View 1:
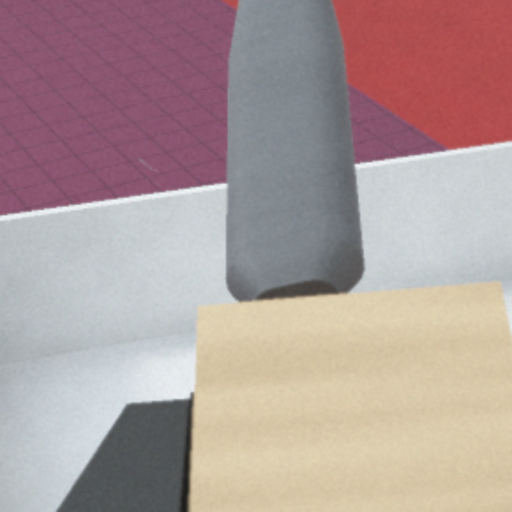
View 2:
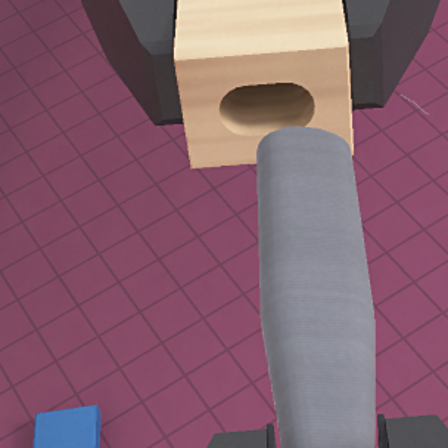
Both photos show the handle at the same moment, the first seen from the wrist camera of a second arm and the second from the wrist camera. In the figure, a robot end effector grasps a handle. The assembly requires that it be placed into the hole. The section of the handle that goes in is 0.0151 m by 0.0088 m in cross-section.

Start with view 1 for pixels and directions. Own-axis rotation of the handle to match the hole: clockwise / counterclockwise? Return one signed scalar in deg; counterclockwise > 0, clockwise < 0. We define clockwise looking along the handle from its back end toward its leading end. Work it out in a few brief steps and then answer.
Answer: Across its leading end, its midline runs from (255, 310) to (337, 292)
Matched to the hole, that would run from (253, 305) to (339, 298)
So it's rolled about 11° clockwise
Answer: 11
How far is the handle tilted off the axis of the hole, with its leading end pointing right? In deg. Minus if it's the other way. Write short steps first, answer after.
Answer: Leading end at (296, 301)
50 mm back along its center line: (285, 27)
If it were straight, that would be at (286, 36)
The difference has a component of 0.2 px left
At about 7.56 px/mm, that's 0.2 / 7.56 = 0.0 mm
Its back end leans asin(0.0 / 50) = 0° that way
Answer: 0
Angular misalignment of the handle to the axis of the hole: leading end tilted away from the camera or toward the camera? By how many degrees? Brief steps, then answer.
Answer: Leading end at (296, 301)
50 mm back along its center line: (285, 27)
If it were straight, that would be at (286, 36)
The difference has a component of 8.8 px toward the camera
At about 6.34 px/mm, that's 8.8 / 6.34 = 1.4 mm
Its back end leans asin(1.4 / 50) = 2° that way, so its leading end points away from the camera
Answer: 2° away
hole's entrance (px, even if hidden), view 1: (355, 371)
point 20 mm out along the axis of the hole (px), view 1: (344, 236)
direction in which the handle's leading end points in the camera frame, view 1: [0.05, 0.63, -0.77]
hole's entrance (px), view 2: (267, 109)
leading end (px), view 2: (303, 141)
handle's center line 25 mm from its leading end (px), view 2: (310, 234)
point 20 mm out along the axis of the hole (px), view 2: (270, 179)
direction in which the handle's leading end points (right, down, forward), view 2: [-0.06, -0.61, 0.79]
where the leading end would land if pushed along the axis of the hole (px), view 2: (300, 106)
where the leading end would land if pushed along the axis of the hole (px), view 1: (299, 375)
